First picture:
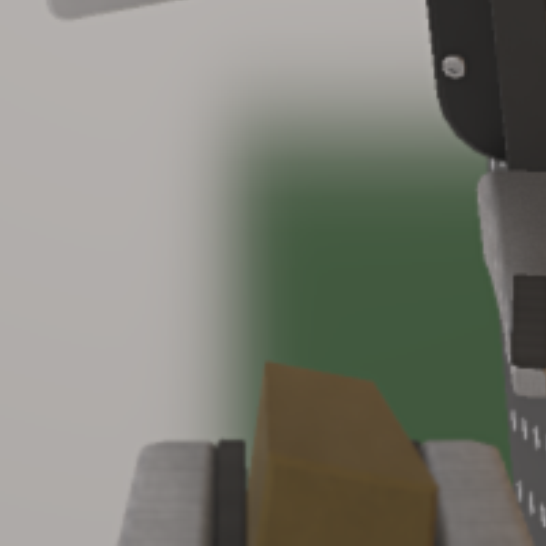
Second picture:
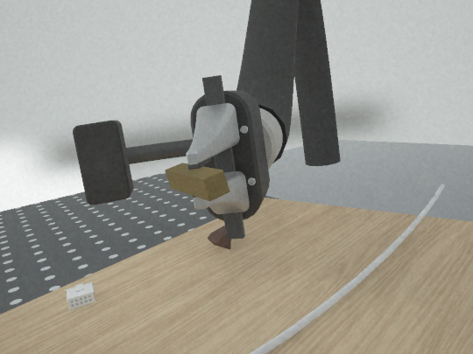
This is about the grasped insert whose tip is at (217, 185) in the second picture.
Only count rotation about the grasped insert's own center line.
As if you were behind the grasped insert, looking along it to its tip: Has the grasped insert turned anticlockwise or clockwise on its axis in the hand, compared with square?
clockwise
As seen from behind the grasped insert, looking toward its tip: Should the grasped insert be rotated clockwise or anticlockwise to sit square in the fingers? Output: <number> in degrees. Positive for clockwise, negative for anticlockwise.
-10
